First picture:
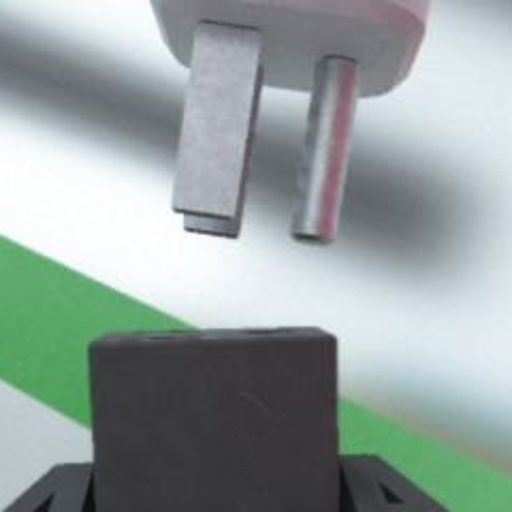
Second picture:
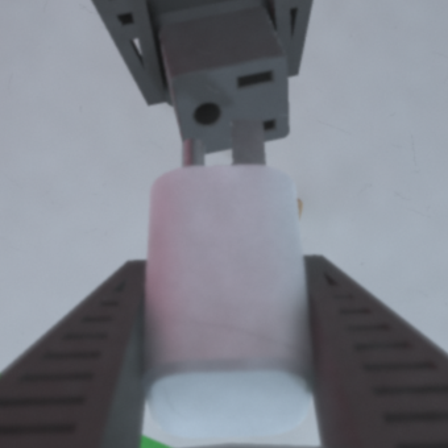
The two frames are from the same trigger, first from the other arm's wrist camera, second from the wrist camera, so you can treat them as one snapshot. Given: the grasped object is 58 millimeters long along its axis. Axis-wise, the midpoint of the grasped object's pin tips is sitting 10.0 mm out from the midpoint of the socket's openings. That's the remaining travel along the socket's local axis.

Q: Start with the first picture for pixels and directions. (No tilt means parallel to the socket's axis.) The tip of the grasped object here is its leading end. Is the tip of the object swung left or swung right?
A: It's swung left.
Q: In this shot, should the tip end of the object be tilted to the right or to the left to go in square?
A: It should be tilted to the right.
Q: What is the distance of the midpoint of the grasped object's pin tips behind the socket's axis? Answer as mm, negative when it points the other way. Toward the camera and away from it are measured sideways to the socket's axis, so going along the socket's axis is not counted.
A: 0.1
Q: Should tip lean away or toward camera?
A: away
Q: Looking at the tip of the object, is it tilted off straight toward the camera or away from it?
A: Toward
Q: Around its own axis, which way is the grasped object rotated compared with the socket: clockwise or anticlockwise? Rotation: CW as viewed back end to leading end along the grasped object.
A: clockwise
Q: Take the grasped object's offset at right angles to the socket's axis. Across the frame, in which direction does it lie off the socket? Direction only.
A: right
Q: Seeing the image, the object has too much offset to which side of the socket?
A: The right
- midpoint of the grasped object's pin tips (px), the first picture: (255, 234)
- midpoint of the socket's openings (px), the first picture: (212, 333)
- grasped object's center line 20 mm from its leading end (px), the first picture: (285, 35)
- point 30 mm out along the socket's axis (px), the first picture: (202, 29)
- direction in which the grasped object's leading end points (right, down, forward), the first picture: [-0.15, 0.98, 0.12]
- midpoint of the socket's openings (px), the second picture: (234, 109)
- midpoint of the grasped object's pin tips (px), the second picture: (221, 143)
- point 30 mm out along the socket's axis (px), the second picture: (266, 206)
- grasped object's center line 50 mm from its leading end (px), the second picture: (228, 362)
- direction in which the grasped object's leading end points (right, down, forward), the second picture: [-0.03, -0.85, 0.53]
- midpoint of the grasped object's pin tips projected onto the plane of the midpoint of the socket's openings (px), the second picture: (212, 114)
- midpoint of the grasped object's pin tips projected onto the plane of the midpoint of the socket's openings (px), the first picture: (257, 332)
